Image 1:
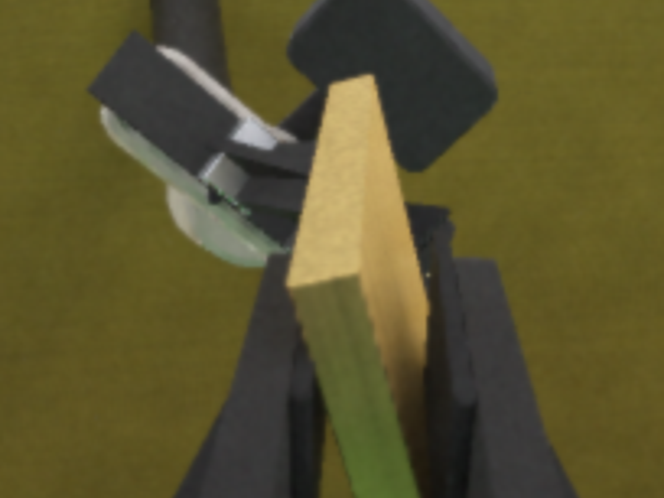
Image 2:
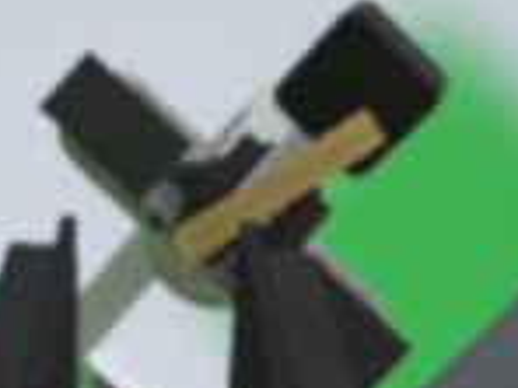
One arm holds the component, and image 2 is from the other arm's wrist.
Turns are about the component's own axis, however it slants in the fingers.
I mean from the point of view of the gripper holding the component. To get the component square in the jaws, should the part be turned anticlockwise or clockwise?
clockwise
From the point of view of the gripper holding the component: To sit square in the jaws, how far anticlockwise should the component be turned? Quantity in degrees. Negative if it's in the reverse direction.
-15
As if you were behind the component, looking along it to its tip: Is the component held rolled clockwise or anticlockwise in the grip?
anticlockwise
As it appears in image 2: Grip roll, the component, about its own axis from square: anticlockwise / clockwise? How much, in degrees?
15° clockwise
